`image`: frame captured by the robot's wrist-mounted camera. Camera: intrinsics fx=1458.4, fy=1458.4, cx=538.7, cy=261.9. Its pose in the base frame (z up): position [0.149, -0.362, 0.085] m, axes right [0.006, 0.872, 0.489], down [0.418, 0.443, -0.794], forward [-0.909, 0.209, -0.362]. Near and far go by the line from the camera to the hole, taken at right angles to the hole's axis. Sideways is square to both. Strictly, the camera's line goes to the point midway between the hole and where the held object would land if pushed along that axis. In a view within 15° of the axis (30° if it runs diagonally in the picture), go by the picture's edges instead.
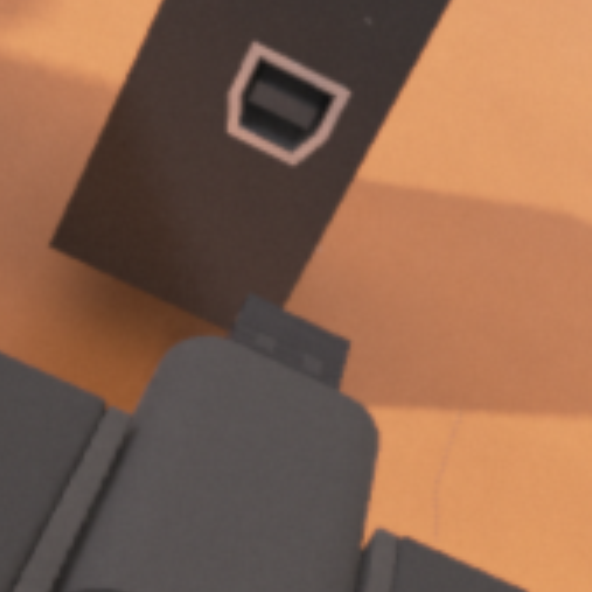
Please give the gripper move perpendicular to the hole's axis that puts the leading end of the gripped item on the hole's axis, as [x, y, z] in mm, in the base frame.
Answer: [0.0, -7.4, 0.1]

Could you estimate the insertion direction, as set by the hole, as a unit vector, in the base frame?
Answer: [-1.00, 0.00, 0.00]

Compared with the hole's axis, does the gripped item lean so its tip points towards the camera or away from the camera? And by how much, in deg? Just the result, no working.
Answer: 0.0°

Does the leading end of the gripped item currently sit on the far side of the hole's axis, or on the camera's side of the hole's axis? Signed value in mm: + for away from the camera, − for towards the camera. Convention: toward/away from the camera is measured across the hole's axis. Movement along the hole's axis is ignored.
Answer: 0.8

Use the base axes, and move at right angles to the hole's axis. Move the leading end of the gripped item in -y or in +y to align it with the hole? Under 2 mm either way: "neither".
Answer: -y
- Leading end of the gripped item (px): (279, 355)
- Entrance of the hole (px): (281, 108)
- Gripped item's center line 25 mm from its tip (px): (210, 565)
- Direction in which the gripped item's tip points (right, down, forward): [-0.01, -0.42, 0.91]
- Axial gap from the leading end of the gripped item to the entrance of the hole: 44.4 mm
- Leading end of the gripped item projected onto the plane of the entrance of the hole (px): (348, 143)
